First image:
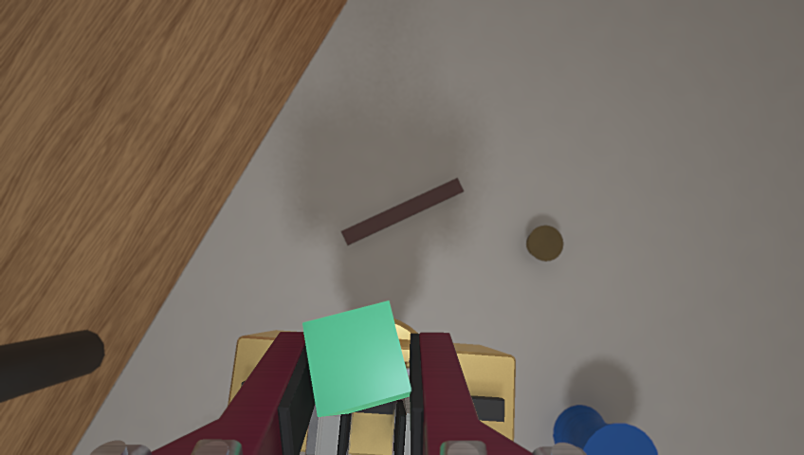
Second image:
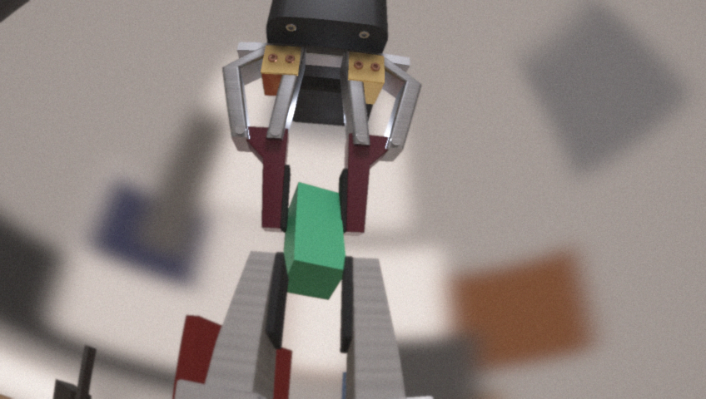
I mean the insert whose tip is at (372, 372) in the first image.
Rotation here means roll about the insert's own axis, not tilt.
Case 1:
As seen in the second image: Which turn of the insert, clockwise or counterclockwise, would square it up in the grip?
counterclockwise

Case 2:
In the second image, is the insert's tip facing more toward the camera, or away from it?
toward
